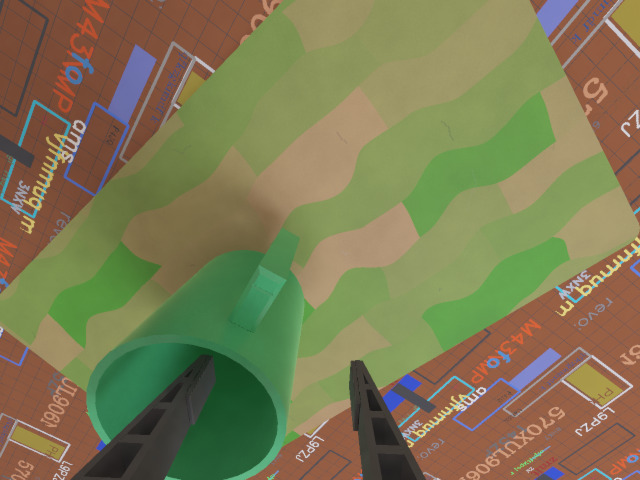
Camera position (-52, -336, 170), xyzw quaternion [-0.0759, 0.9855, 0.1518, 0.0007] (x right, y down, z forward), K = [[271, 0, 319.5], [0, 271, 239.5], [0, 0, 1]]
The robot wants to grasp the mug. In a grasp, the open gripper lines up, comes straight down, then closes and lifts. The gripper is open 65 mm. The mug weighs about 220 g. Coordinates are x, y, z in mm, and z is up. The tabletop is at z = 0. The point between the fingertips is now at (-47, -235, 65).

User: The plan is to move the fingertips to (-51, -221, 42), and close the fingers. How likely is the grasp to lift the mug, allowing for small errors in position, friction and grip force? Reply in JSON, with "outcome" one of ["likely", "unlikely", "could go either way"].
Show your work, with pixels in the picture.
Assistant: Open fingertips: (237, 359) and (350, 363)
Their height above the table: 42 mm
Way in: clear.
The fingers overlap it by 47 mm from their tips.
Width at the pads: 7 mm
Once gripped, the pads press on it about 5° from head-on.
Weight: about 220 g
Center of mass: (235, 329), 37 mm horizontally from the middle of where it's gripped
The pads can hold that.
Answer: {"outcome": "likely"}

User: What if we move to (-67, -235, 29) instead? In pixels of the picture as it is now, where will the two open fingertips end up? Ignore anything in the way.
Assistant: (271, 328) and (378, 332)

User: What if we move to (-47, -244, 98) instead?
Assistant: (178, 417) and (362, 424)

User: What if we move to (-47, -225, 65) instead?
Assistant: (214, 383) and (346, 388)

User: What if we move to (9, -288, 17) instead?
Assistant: (154, 221) and (264, 224)

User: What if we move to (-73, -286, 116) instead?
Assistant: (245, 373) and (510, 383)

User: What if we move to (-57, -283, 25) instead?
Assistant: (262, 250) and (376, 254)

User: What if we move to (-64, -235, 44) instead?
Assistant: (260, 344) and (378, 349)

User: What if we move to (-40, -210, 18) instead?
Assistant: (231, 344) and (327, 348)
